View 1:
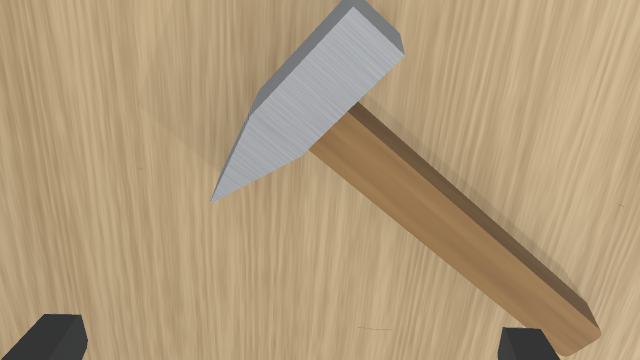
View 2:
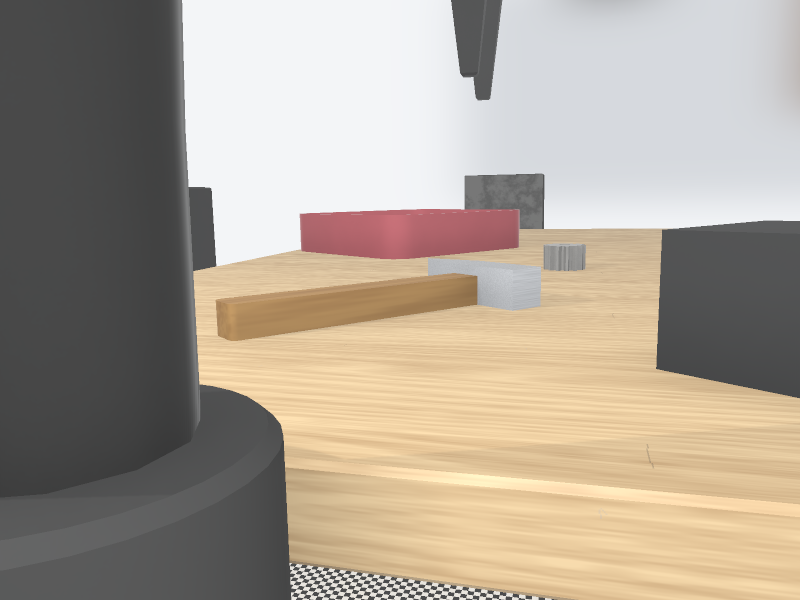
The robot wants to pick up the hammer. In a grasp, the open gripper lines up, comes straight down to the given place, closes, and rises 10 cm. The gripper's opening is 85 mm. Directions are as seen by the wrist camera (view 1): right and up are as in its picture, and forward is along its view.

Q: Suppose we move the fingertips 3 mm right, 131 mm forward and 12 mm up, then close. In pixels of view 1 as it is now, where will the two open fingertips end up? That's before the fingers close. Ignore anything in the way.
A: (210, 223) and (413, 228)

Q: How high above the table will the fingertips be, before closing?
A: 10 mm

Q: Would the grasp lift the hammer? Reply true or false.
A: false

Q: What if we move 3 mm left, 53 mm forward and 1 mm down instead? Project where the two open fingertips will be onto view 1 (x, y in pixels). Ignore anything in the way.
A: (145, 288) and (437, 296)
